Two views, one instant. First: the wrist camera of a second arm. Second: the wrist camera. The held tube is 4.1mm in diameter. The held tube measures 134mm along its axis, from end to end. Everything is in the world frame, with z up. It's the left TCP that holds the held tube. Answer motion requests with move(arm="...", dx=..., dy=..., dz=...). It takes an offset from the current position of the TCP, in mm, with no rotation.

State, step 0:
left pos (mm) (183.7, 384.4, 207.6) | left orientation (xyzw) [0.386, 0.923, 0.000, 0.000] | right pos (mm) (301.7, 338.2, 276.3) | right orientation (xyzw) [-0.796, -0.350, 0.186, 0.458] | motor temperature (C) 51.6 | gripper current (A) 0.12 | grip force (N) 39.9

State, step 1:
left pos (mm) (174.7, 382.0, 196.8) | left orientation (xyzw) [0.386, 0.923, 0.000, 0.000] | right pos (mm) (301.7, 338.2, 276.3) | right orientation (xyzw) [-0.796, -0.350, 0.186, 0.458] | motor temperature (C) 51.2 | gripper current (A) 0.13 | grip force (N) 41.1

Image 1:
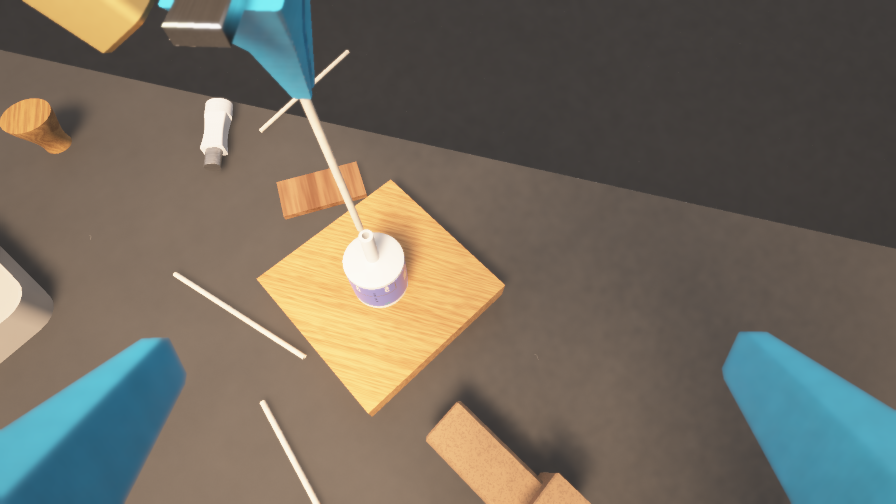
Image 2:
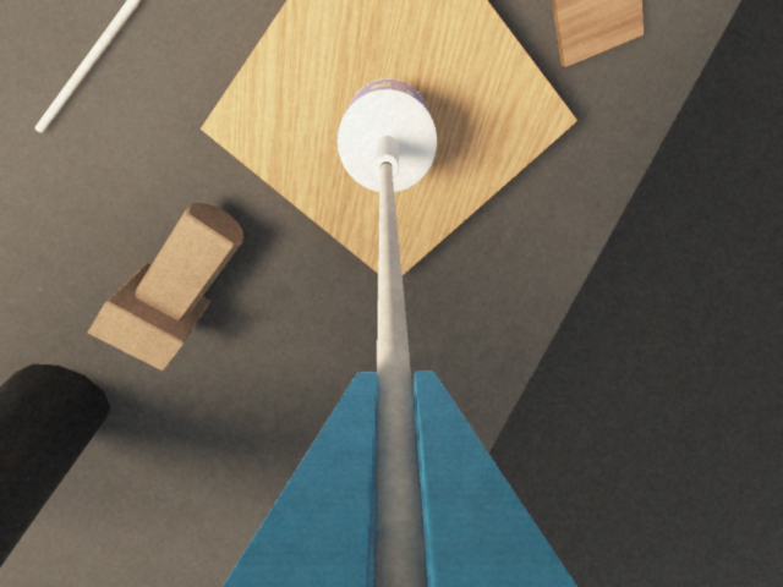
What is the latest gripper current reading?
0.13 A

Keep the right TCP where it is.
move(arm="right", dx=0.0, dy=0.0, dz=0.0)

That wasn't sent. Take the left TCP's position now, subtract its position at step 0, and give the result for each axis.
(-9.0, -2.4, -10.8)
